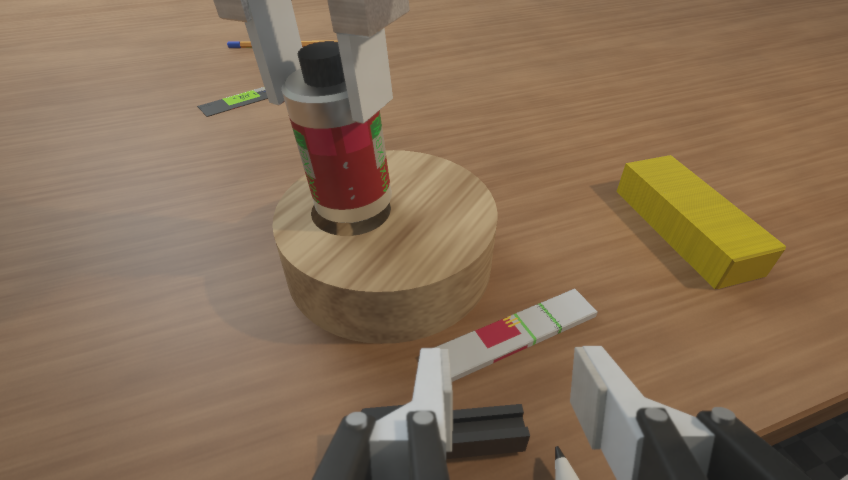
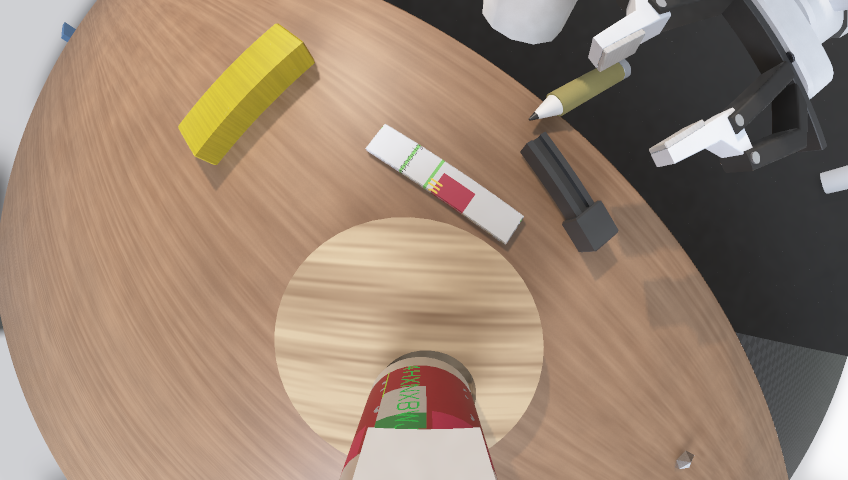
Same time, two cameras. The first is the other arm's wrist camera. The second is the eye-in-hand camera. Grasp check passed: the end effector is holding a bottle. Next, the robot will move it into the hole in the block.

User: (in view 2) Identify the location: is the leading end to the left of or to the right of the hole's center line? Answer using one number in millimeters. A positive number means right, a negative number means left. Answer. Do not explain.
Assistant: -2.3

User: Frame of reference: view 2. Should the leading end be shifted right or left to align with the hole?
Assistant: Right

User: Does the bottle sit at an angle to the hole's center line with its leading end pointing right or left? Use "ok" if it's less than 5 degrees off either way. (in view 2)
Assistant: ok

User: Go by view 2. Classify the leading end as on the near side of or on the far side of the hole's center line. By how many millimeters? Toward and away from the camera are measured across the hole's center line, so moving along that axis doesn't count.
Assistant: Near side, 0.6 mm

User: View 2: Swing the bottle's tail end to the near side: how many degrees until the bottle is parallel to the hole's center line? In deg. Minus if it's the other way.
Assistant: +3

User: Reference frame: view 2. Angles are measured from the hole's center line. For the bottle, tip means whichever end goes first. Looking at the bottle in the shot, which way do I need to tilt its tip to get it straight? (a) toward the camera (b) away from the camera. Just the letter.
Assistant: b
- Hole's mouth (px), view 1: (351, 209)
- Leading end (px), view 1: (353, 200)
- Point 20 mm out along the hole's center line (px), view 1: (347, 179)
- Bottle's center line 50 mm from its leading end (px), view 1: (335, 116)
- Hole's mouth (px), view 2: (426, 396)
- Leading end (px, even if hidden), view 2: (420, 399)
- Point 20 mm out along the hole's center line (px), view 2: (424, 418)
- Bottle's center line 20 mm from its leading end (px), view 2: (420, 426)
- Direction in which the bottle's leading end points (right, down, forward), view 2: [0.00, 0.00, 1.00]
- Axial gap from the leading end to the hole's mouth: 5.1 mm
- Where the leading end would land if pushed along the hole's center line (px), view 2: (421, 394)
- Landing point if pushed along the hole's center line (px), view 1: (354, 208)
